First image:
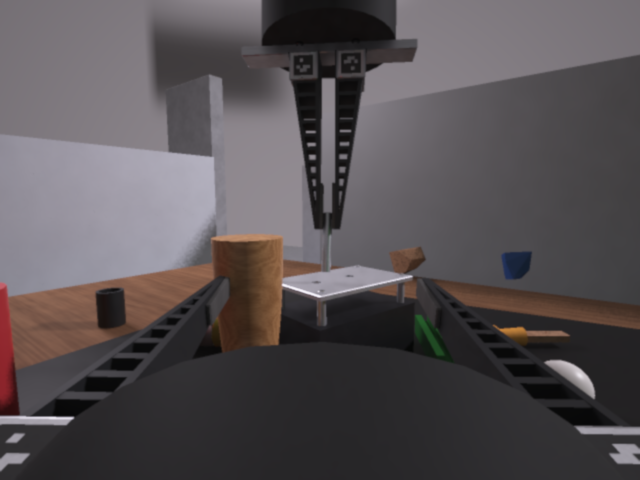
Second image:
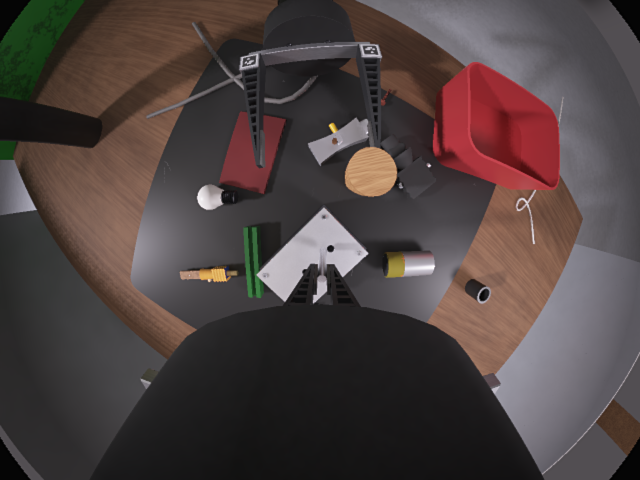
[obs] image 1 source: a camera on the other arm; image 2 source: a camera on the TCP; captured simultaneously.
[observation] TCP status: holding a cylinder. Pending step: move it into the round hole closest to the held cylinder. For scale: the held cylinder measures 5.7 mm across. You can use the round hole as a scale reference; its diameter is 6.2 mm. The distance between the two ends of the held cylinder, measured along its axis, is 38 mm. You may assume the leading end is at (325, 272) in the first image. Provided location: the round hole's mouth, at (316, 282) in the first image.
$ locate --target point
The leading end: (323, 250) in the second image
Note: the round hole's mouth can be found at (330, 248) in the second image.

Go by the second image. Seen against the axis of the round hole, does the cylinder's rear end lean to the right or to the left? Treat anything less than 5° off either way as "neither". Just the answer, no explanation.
neither
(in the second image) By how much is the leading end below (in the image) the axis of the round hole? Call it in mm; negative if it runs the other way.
0.0
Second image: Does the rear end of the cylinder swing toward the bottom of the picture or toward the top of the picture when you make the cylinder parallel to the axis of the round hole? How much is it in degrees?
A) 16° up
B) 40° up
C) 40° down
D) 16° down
A
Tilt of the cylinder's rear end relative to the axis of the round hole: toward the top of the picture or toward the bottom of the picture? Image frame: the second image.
down
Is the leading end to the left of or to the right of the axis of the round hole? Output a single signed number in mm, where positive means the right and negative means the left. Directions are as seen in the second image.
-6.0
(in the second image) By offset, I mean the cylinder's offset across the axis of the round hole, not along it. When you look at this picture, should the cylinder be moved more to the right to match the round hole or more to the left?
right
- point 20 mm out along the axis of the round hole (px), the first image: (316, 250)
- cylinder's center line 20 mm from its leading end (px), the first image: (327, 240)
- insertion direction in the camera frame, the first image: [0.01, 0.99, 0.11]
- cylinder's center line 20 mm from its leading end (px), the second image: (322, 264)
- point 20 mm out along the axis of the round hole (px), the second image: (331, 254)
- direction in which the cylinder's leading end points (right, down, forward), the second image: [0.03, -0.44, 0.90]
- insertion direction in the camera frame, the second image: [0.01, -0.17, 0.99]
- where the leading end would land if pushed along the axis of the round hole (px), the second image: (323, 248)
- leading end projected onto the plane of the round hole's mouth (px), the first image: (325, 282)
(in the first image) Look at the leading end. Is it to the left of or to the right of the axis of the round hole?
right
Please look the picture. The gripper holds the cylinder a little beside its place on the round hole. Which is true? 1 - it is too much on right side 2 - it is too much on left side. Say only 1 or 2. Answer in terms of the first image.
1
